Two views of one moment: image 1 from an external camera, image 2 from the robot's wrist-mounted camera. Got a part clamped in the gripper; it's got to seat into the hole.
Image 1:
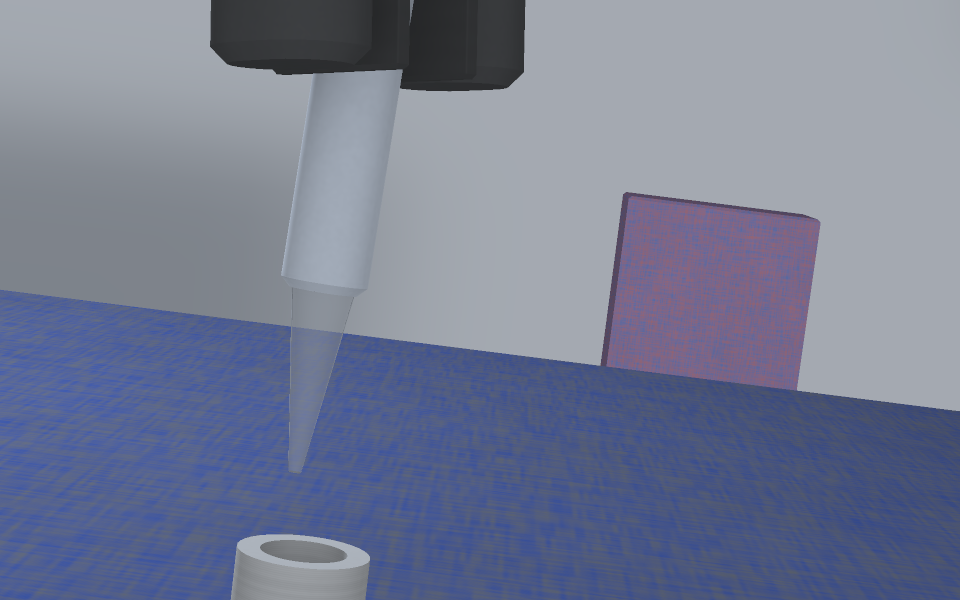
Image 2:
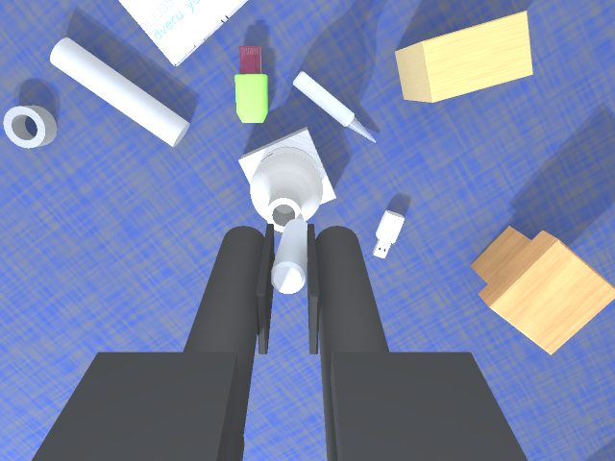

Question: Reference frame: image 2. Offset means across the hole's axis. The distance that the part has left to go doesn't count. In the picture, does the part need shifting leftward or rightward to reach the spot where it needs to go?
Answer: It needs shifting leftward.
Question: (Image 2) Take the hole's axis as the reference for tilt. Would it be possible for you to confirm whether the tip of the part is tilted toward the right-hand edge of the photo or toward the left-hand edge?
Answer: It is tilted toward the right-hand edge.
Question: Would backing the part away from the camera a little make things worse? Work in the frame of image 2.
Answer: No
